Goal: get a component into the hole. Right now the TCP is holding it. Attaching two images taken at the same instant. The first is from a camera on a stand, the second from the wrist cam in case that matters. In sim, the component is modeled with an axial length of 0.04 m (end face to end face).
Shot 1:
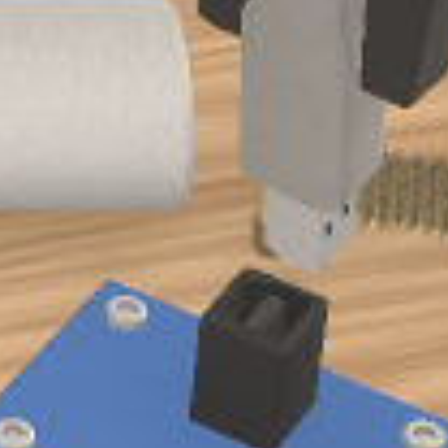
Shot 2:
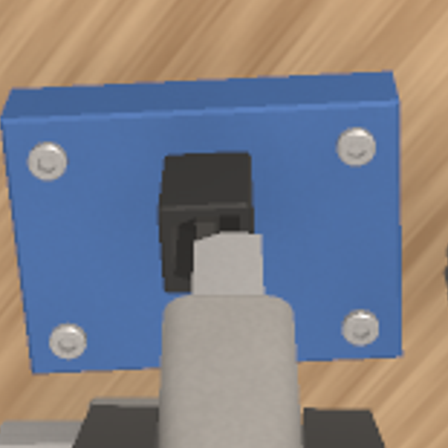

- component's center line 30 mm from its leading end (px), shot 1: [315, 41]
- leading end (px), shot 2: [226, 260]
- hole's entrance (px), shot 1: [265, 307]

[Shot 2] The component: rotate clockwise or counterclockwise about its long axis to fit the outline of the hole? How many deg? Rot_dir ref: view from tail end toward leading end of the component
counterclockwise, 4°

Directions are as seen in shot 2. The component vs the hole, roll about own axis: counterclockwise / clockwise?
clockwise
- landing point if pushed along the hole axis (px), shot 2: [227, 225]

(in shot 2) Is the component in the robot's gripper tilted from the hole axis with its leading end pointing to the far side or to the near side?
near side

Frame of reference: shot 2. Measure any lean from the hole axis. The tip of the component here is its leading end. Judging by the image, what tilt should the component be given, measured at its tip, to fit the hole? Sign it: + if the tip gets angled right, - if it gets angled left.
2°

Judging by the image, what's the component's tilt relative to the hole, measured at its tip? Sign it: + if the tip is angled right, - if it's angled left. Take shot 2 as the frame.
-2°
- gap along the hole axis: 8 mm
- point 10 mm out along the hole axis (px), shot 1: [273, 234]
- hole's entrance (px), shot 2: [206, 250]

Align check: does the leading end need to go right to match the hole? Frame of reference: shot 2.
no

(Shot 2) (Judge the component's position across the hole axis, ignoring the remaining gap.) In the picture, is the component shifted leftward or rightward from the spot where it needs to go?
It's shifted rightward.

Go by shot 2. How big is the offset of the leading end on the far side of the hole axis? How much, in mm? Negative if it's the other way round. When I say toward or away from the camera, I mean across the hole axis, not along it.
-3

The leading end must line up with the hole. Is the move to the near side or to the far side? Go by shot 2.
far side
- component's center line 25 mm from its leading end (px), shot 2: [229, 428]
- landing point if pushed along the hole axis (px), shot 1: [299, 301]
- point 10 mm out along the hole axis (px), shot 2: [204, 294]
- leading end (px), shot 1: [306, 241]

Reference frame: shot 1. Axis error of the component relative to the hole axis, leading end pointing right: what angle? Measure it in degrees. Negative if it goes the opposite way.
+3

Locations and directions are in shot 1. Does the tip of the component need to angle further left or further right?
Further left
